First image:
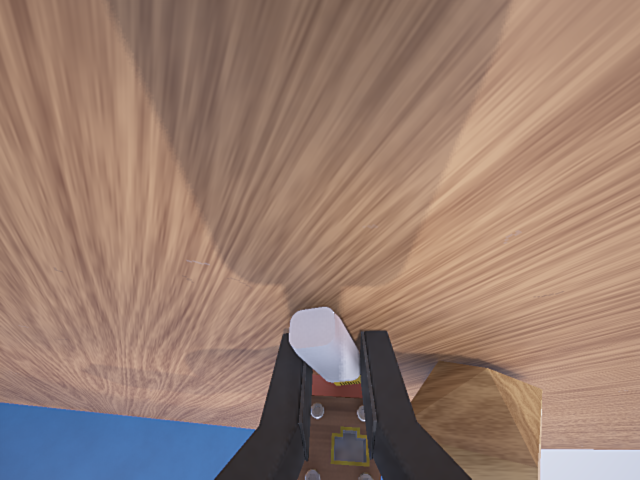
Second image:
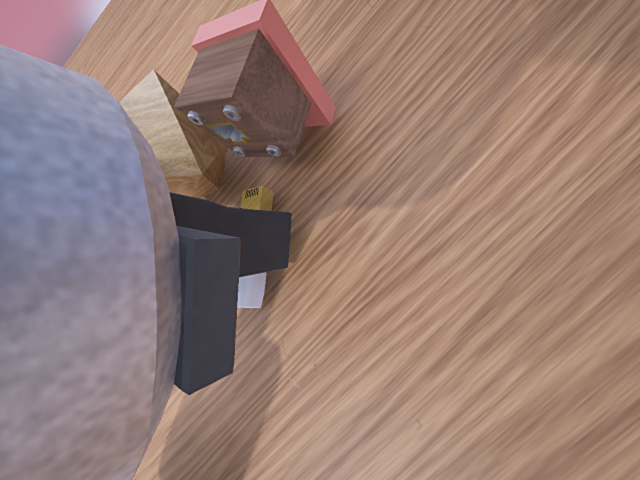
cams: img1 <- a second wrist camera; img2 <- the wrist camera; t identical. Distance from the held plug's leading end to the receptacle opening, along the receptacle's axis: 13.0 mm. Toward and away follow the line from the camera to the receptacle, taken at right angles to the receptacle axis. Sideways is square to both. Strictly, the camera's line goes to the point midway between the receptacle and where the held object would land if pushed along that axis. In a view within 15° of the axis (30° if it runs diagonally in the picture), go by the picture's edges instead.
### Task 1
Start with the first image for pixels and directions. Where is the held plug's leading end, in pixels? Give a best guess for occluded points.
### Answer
(350, 375)
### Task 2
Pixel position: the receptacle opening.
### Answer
(350, 449)
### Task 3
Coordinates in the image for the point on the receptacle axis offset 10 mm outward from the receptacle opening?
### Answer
(350, 448)
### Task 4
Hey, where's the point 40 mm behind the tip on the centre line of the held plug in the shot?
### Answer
(320, 338)
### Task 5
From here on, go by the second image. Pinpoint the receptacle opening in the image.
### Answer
(227, 131)
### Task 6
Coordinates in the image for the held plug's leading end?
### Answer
(258, 191)
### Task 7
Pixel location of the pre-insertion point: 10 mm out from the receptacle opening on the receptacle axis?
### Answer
(218, 155)
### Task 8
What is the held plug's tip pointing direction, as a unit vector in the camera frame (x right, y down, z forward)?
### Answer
[0.05, -0.95, 0.30]
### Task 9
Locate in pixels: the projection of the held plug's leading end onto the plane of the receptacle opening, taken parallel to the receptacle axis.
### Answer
(267, 164)
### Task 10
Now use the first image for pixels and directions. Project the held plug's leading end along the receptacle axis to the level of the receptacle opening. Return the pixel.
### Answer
(349, 382)
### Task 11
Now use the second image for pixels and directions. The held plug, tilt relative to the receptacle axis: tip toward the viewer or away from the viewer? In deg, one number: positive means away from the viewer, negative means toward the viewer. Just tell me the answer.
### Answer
11
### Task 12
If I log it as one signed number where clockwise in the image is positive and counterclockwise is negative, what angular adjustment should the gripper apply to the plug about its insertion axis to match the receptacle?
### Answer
4°
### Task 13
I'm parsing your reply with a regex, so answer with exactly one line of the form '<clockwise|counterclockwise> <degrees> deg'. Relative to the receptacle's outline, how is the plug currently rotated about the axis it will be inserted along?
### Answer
counterclockwise 4 deg
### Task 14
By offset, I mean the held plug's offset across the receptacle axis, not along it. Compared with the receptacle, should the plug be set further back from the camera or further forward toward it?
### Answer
Further forward
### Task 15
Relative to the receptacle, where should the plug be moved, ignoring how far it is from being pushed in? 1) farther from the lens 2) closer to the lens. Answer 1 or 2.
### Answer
2
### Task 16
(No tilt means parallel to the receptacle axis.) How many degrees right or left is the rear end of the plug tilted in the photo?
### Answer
9° right.
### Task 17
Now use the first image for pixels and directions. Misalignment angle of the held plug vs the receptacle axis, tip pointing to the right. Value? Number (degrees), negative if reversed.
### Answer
14
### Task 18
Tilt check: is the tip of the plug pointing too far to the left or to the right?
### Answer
right
